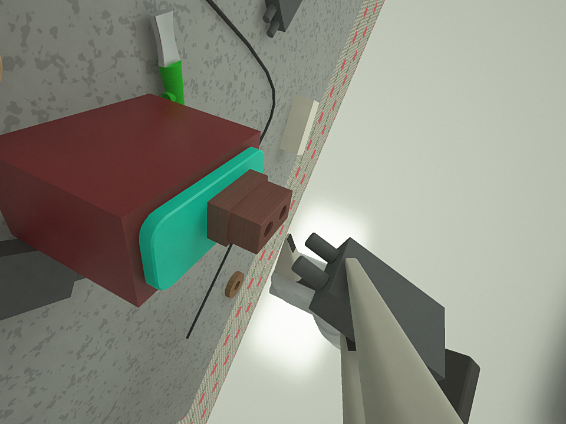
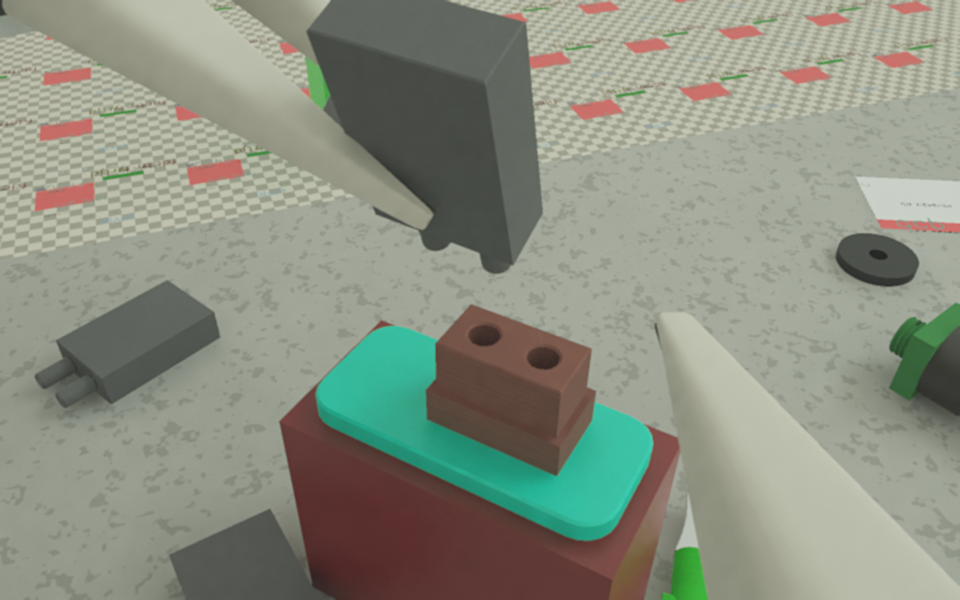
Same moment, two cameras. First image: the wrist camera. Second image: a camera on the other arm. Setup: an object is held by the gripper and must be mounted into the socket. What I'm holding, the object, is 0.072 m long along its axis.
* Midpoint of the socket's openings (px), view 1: (276, 221)
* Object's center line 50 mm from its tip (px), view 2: (433, 110)
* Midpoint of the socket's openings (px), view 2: (513, 345)
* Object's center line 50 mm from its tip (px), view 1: (393, 317)
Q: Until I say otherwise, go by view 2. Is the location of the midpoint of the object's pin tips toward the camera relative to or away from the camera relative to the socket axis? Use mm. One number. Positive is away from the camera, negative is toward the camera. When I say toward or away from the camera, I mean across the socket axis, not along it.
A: 11.5
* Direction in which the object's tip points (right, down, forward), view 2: [0.12, 0.49, 0.86]
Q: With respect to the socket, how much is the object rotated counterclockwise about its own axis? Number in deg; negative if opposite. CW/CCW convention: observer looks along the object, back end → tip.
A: 1
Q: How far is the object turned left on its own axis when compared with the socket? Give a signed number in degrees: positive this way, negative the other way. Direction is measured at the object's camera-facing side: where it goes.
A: -1
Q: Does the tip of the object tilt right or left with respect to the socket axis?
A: Right
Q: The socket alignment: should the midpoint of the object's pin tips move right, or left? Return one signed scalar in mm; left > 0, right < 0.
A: -12.1
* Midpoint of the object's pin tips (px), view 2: (466, 250)
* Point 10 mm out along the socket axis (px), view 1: (294, 228)
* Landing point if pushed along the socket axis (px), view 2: (466, 314)
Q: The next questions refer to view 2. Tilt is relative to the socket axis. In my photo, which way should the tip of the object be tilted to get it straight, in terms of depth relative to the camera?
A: Toward the camera
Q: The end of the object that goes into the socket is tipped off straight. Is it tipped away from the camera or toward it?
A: away
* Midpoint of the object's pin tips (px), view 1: (302, 249)
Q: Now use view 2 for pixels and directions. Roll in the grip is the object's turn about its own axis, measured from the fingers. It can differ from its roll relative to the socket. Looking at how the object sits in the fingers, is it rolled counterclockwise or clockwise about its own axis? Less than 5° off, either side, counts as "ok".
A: ok
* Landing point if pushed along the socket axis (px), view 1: (261, 231)
